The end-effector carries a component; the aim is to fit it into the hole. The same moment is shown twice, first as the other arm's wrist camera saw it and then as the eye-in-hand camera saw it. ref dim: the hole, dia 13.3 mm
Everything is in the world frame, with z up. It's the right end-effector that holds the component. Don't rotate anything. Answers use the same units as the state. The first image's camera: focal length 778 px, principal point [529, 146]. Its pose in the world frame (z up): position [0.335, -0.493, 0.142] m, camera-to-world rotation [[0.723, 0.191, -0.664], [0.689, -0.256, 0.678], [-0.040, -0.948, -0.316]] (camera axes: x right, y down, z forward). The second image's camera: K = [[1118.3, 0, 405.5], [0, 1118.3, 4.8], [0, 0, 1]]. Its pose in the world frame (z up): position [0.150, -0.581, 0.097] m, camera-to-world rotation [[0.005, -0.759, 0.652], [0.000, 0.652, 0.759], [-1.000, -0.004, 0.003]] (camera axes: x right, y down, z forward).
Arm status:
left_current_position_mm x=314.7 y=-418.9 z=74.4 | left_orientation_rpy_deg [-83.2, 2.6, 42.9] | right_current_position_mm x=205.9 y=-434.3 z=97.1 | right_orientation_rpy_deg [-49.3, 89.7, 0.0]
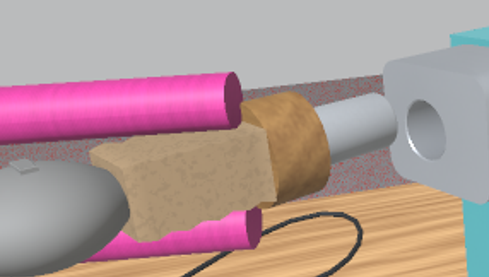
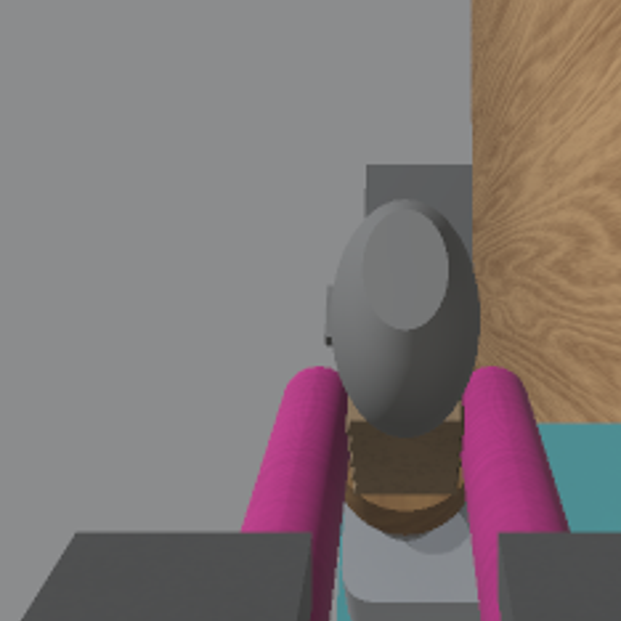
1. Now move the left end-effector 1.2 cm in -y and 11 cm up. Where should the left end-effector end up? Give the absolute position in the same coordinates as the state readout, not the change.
x=314.7 y=-430.9 z=184.4
